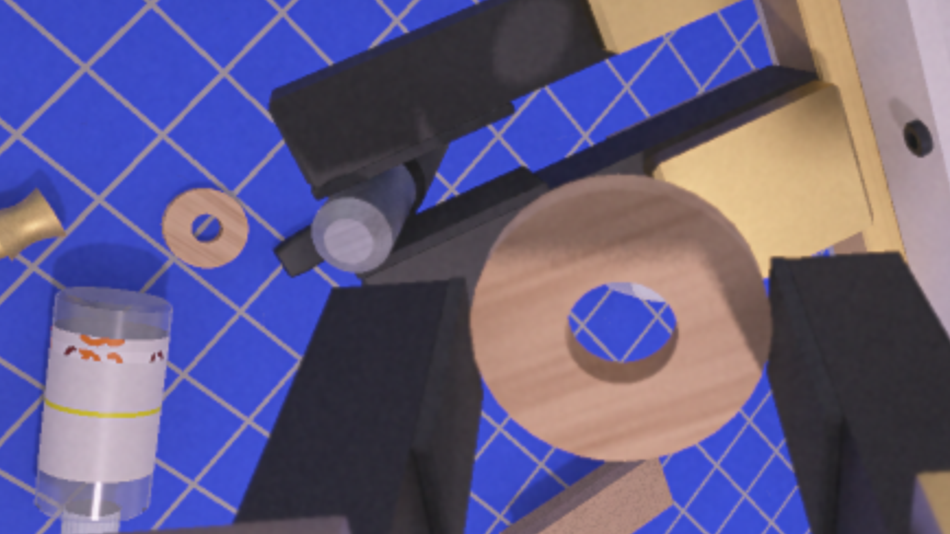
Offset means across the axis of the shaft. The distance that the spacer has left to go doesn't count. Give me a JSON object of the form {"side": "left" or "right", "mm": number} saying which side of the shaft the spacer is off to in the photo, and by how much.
{"side": "right", "mm": 31.0}
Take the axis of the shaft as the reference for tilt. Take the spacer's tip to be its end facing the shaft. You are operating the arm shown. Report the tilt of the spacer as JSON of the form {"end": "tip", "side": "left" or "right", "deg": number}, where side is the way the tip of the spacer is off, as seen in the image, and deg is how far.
{"end": "tip", "side": "right", "deg": 2}
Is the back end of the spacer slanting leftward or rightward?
It slants leftward.
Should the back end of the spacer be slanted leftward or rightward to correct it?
It should be slanted rightward.
